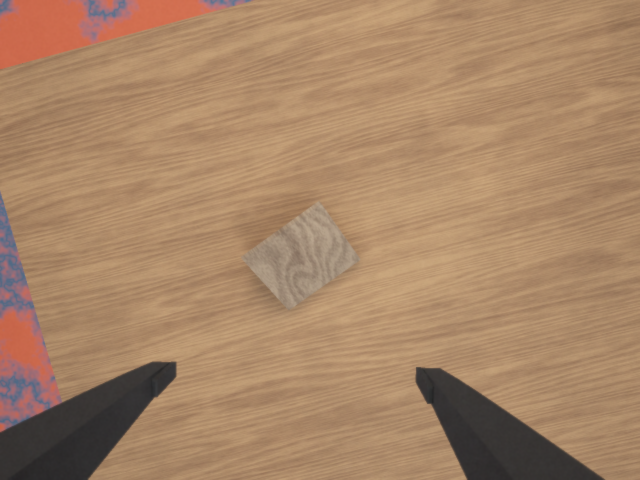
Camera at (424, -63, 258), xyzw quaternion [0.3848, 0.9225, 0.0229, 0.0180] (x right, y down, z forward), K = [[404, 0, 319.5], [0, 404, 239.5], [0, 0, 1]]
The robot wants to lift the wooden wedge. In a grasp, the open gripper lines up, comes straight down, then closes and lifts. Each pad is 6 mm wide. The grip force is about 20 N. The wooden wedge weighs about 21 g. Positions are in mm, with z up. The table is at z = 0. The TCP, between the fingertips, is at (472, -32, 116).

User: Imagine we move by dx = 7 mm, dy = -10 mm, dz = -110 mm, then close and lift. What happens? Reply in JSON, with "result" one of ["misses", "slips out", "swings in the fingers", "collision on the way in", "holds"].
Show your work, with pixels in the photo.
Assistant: Open fingertips: (221, 300) and (357, 303)
Their height above the table: 6 mm
Way in: clear.
The fingers overlap it by 2 mm from their tips.
They meet a corner or a slope.
That's too steep for friction to hold.
Answer: {"result": "slips out"}

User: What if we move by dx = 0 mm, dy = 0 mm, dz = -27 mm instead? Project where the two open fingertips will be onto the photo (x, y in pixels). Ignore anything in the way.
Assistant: (200, 345) and (401, 349)

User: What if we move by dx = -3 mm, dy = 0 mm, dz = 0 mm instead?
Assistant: (182, 363) and (421, 368)

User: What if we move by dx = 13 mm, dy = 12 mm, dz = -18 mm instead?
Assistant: (191, 395) and (402, 400)

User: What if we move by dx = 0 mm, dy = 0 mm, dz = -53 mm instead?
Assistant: (216, 328) and (391, 332)
